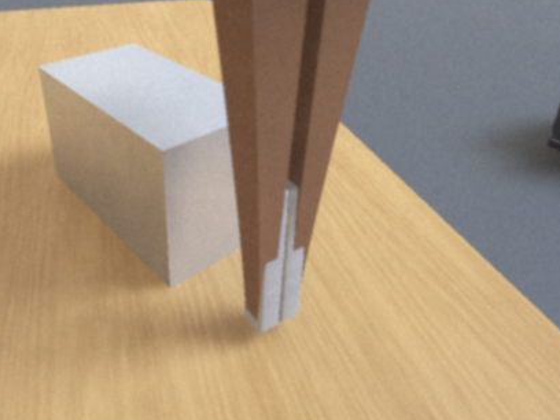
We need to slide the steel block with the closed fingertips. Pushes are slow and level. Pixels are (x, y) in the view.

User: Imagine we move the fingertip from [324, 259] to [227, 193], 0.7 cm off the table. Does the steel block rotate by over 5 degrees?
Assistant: Yes
